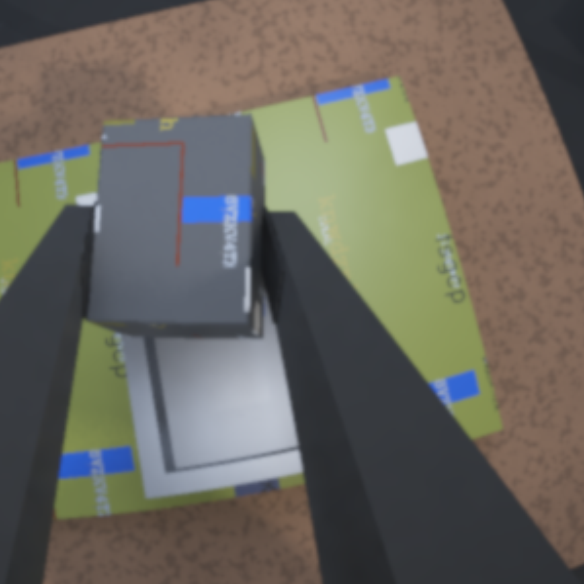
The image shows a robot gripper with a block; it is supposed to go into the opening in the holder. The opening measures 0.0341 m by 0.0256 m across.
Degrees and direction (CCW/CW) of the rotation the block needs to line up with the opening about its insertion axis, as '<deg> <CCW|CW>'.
12 CCW
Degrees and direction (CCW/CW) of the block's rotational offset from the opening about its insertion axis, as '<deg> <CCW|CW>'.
12 CW
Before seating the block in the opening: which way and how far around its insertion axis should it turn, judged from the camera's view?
counterclockwise 12°
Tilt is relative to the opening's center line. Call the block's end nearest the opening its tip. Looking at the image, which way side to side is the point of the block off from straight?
Right
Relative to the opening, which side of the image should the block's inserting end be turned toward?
Left
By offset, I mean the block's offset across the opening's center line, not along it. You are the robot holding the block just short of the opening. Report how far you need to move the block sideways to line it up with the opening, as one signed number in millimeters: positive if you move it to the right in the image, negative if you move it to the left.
+3.3 mm
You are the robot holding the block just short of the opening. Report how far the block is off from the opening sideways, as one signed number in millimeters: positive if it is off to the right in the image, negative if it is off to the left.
-3.3 mm
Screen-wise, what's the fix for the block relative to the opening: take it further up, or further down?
Take it further down on the screen.
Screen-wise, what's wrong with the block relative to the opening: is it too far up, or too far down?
It's too far up on the screen.
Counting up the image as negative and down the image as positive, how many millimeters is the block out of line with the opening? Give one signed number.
-21.9 mm
